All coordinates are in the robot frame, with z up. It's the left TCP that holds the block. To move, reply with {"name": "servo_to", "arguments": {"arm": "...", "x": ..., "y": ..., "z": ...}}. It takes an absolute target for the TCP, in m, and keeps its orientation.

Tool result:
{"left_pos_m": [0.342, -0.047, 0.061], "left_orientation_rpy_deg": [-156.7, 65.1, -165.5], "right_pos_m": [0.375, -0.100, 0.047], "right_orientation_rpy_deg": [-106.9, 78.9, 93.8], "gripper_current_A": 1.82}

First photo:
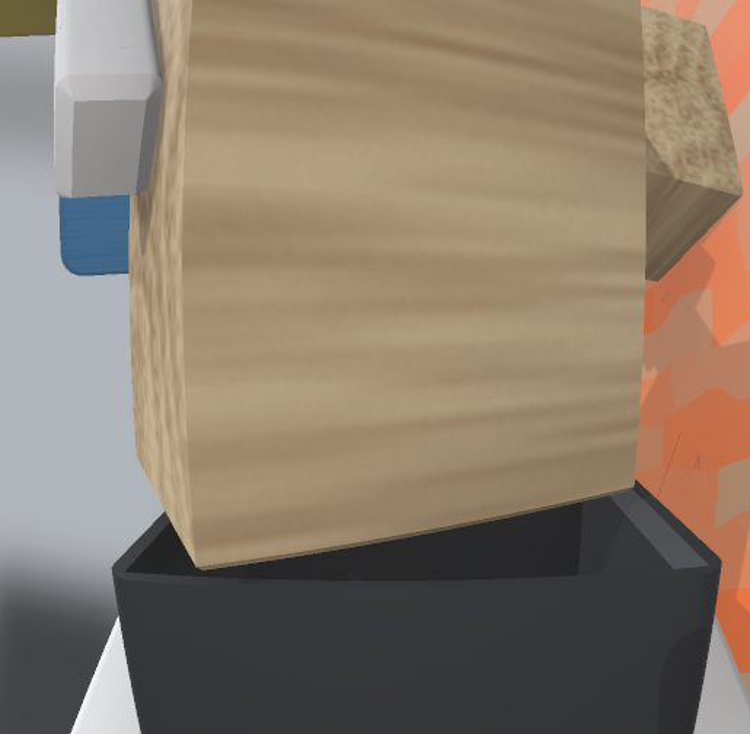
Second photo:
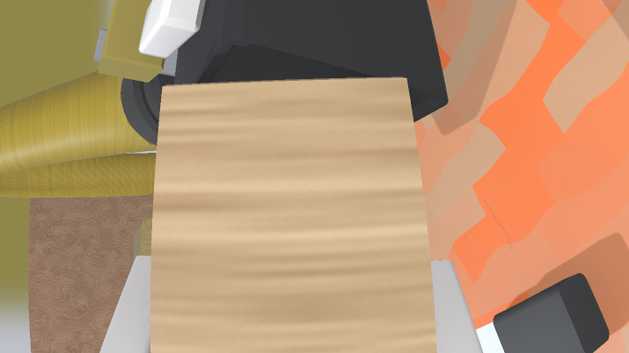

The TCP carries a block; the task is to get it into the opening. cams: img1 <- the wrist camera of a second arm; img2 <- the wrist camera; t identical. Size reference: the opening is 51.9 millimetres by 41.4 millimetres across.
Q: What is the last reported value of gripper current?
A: 1.82 A
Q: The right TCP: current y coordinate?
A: -0.100
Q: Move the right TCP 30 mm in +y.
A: {"name": "servo_to", "arguments": {"arm": "right", "x": 0.375, "y": -0.070, "z": 0.047}}
